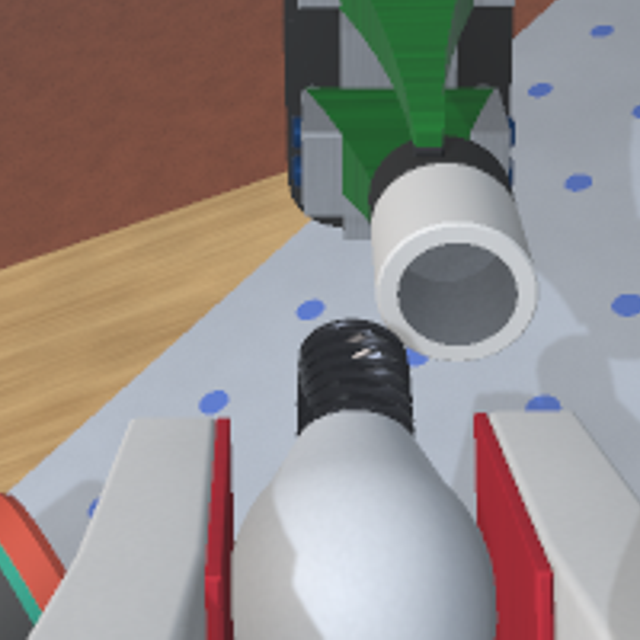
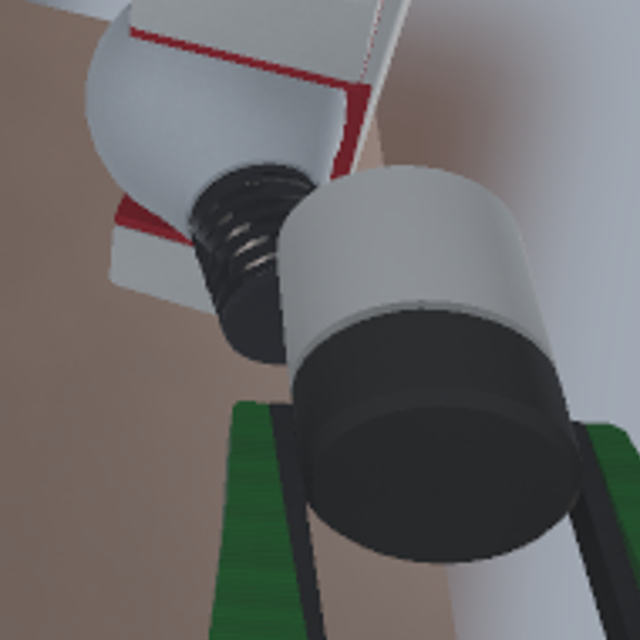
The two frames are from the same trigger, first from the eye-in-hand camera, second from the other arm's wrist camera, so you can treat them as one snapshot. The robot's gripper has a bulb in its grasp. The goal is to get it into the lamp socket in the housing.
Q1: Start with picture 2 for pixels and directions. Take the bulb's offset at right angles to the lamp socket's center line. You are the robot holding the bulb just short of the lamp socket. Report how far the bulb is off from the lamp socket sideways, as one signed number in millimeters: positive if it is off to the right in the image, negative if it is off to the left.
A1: -9.5 mm
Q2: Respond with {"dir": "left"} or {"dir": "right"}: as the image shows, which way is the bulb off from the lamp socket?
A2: {"dir": "left"}
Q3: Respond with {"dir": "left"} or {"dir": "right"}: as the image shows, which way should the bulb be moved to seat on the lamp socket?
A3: {"dir": "right"}
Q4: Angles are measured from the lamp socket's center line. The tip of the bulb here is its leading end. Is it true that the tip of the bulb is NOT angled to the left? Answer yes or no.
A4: yes
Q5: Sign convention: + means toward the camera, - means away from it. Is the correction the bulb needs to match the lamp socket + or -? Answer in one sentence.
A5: The correction is +.
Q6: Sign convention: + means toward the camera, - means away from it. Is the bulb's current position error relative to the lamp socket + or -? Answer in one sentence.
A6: The error is -.
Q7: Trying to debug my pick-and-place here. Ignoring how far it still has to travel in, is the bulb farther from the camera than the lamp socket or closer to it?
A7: Farther
